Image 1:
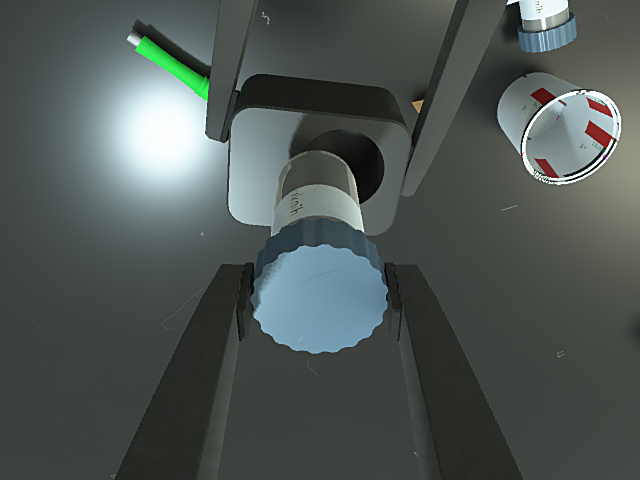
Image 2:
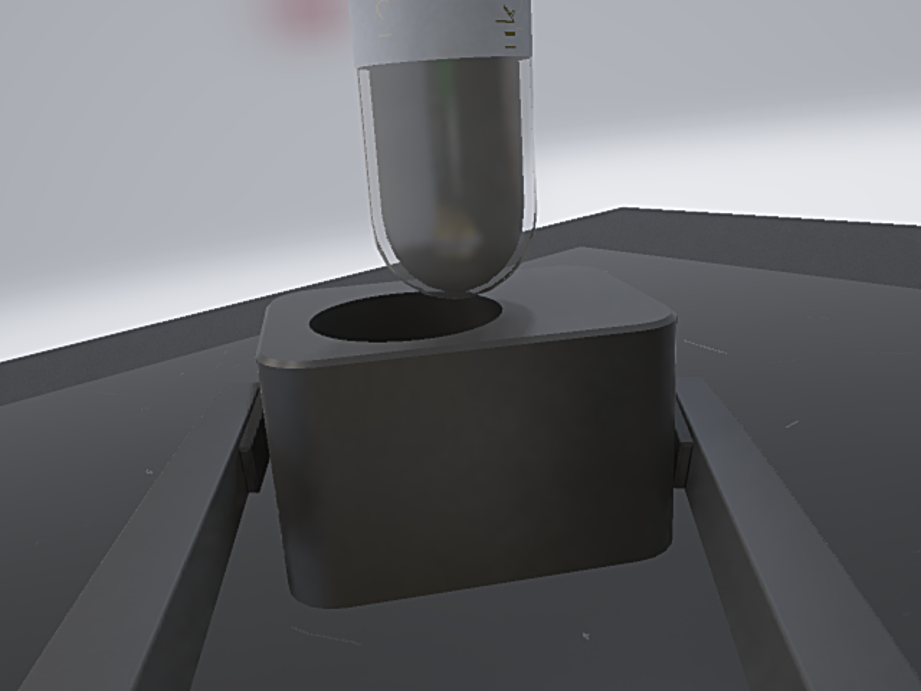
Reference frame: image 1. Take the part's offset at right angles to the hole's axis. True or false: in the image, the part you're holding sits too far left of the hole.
True
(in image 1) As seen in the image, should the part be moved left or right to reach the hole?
Right
